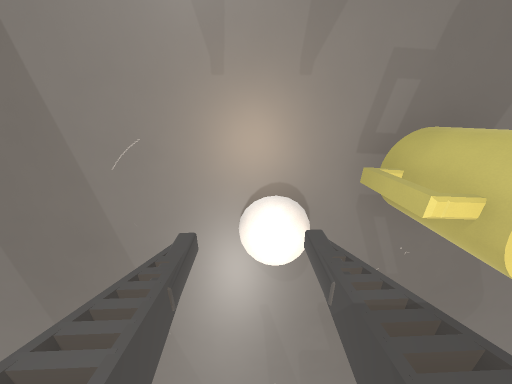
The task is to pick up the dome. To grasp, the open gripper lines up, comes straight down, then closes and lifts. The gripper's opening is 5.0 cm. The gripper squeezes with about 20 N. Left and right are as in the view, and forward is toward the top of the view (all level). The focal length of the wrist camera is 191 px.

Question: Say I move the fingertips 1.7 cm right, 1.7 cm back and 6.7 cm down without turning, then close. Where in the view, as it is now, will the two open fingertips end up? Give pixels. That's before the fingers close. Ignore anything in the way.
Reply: (241, 209) and (301, 208)

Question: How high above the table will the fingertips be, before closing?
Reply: 1.7 cm

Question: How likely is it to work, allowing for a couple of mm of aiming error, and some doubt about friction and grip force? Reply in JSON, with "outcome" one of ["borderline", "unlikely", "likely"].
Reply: {"outcome": "unlikely"}
